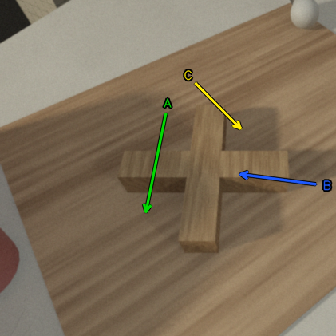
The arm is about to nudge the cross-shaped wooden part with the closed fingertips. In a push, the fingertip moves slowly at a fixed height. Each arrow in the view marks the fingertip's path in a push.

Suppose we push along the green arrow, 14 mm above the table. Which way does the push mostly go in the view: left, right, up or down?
down

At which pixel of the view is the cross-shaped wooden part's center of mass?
(206, 172)

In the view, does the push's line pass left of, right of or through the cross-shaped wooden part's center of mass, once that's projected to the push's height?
Left of it

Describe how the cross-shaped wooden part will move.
It slides, and turns counterclockwise by about 45° (seen from above).
